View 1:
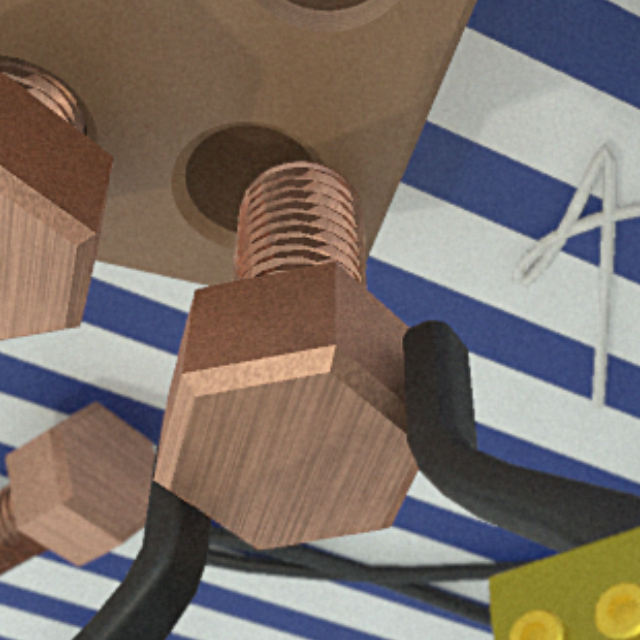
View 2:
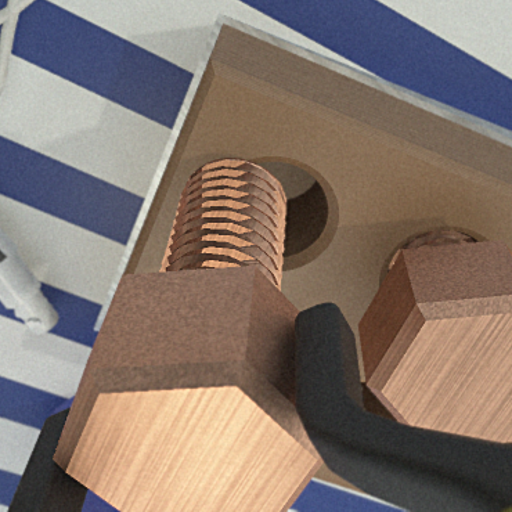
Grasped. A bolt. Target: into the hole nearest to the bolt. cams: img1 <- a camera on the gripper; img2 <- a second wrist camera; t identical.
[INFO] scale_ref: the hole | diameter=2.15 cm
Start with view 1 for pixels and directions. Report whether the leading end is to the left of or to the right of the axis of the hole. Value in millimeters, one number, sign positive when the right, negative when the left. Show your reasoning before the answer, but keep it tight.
Leading end at (301, 212), hole at (251, 190)
Gap along the axis ≈ 1.3 mm
Pushed straight in, it lands at (301, 207)
Its miss has a component of 51.1 px to the right
Scale that way ≈ 6.28 px/mm
Offset = 51.1 / 6.28 = 8.1 mm
So: 8.1
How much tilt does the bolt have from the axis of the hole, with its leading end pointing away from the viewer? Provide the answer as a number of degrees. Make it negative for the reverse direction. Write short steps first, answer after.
Leading end at (301, 212)
50 mm back along its center line: (294, 423)
If it were straight, that would be at (290, 456)
The difference has a component of 31.4 px toward the viewer
At about 4.95 px/mm, that's 31.4 / 4.95 = 6.3 mm
Its tail end leans asin(6.3 / 50) = 7° that way, so its leading end points away from the viewer
So: 7
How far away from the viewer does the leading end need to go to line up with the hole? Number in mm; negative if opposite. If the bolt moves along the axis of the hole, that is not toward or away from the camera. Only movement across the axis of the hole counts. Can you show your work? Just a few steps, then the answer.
View 1: leading end at (301, 212), hole at (251, 190)
View 2: leading end at (234, 199), hole at (273, 216)
Let g be the gap along the axis, d the offset away from view 1's camera, and s the offset to the right in view 1
s ≈ 8.1 mm
In view 1 it looks 2.6 mm out along the axis: 0.61 g + 0.79 d - 0.03 s = 2.6
In view 2 it looks -2.8 mm out along the axis: 0.48 g - 0.87 d - 0.15 s = -2.8
Solving: g = 1.3 mm, d = 2.6 mm
So: -2.6
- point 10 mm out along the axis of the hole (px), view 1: (248, 231)
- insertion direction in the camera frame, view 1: [0.00, -0.77, 0.64]
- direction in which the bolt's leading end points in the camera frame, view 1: [-0.01, -0.68, 0.73]
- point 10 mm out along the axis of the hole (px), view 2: (272, 242)
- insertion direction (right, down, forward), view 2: [0.00, -0.43, 0.90]
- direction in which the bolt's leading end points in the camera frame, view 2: [0.03, -0.54, 0.84]
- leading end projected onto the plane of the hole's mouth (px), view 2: (234, 196)
